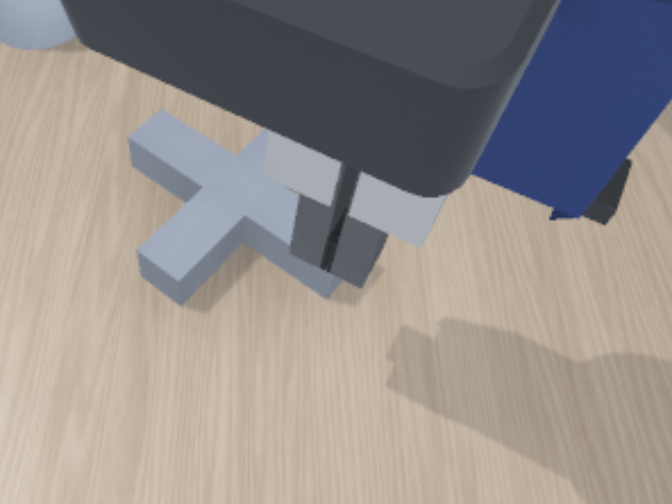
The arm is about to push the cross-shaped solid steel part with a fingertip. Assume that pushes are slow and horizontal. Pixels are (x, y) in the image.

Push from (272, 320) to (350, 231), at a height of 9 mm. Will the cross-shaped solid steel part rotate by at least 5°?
Yes
